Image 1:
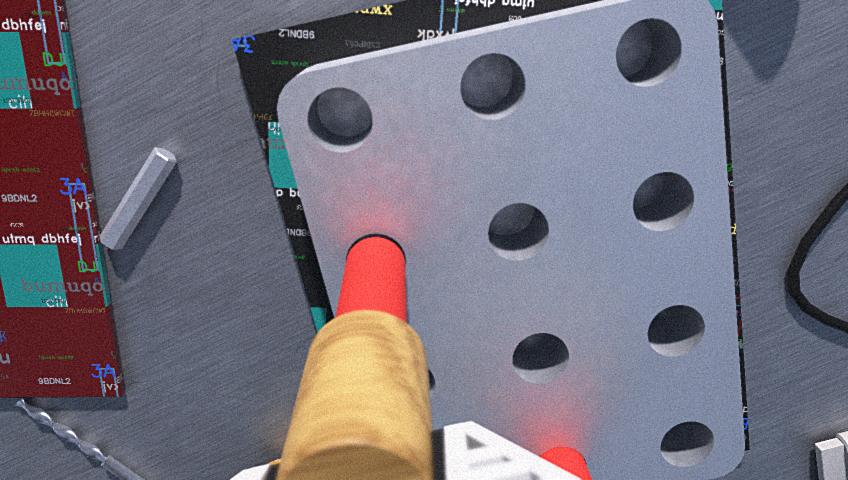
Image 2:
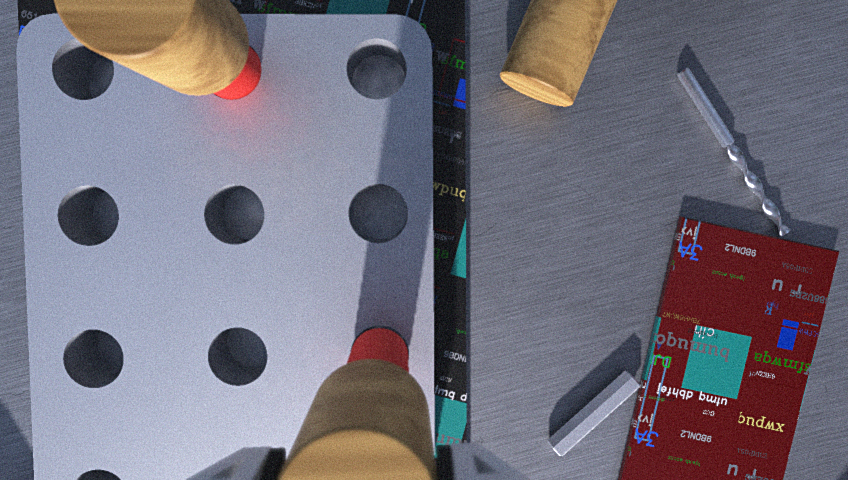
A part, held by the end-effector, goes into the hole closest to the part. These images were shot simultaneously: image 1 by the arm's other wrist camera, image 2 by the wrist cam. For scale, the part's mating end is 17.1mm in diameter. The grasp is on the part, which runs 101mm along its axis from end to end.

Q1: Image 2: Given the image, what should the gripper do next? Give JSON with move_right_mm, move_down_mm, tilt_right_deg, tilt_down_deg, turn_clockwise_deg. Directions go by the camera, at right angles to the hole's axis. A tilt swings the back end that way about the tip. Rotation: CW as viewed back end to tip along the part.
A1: {"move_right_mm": 0.0, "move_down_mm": 0.0, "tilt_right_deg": 0, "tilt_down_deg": 0, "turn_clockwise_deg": 0}
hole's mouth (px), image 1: (376, 262)
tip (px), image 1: (375, 265)
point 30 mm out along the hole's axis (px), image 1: (371, 305)
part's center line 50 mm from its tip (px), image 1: (368, 349)
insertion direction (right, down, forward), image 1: [-0.03, -0.33, 0.94]
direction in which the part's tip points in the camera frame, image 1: [-0.04, -0.33, 0.94]
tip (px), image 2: (379, 356)
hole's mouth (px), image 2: (379, 354)
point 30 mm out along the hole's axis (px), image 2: (376, 381)
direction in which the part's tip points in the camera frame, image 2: [-0.03, -0.06, 1.00]
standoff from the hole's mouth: 2.7 mm
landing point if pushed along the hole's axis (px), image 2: (379, 354)
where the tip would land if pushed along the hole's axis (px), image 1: (376, 262)
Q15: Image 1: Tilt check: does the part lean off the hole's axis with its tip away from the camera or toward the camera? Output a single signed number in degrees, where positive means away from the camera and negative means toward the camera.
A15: 0
